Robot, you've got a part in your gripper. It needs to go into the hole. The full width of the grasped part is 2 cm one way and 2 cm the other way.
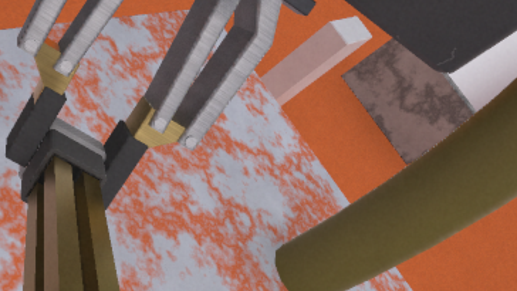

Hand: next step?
It's lined up and straight, so guide it straight in.
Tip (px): (63,189)
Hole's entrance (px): (63,188)
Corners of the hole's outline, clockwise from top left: (54,154), (100,180), (72,220), (27,197)
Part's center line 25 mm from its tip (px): (65,219)
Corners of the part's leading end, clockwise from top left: (54,155), (99,180), (71,220), (28,197)
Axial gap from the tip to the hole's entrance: 0.2 mm
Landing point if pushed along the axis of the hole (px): (63,188)
